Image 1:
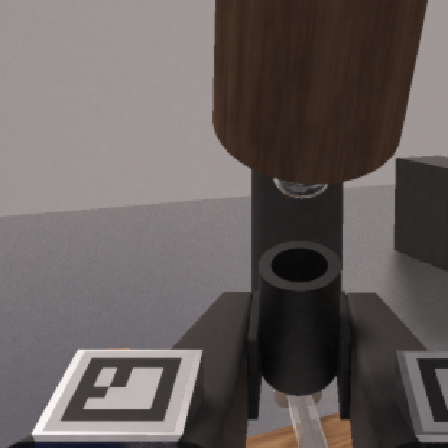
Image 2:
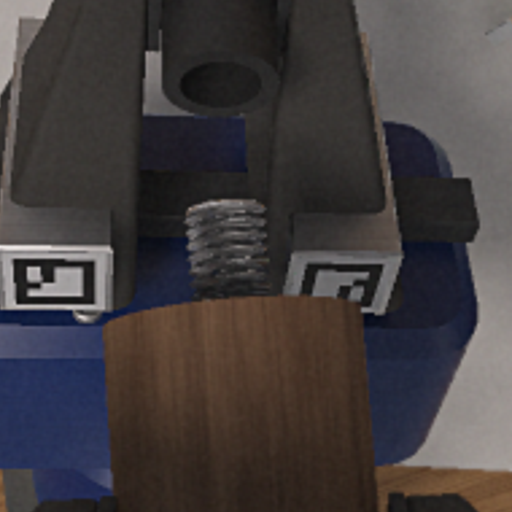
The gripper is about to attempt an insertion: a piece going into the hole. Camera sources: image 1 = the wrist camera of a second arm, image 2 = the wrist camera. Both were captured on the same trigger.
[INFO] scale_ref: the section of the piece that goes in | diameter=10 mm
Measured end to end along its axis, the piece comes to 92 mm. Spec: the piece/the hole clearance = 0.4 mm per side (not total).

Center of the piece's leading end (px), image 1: [300, 179]
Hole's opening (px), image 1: [299, 264]
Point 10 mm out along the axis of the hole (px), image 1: [299, 218]
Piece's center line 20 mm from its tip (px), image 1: [311, 87]
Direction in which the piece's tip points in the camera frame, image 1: [-0.08, 0.80, 0.59]
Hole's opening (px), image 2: [220, 85]
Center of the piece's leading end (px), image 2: [224, 208]
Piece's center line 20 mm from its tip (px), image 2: [236, 373]
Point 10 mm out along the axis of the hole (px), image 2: [222, 151]
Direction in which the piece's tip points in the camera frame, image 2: [-0.09, -0.95, 0.29]
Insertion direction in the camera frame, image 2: [-0.05, -0.85, 0.53]
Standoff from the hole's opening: 18 mm
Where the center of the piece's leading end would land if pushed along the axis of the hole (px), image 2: [221, 86]
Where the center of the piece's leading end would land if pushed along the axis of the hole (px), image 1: [300, 265]

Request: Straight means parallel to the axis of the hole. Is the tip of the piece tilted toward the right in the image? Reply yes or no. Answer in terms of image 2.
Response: no

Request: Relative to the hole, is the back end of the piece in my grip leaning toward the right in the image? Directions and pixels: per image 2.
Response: Yes

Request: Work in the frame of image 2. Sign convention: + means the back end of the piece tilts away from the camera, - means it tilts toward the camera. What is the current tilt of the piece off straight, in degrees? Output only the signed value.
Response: +14.8

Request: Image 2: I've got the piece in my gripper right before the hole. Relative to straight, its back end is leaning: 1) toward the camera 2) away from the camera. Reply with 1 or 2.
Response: 2

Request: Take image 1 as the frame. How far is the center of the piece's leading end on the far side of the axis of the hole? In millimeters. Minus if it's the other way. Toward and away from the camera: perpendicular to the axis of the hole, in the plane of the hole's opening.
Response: 0

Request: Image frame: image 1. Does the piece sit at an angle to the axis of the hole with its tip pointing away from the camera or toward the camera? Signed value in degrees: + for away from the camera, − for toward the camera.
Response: 14.4

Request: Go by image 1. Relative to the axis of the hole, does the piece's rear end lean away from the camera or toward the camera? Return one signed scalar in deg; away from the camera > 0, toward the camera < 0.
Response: -14.4
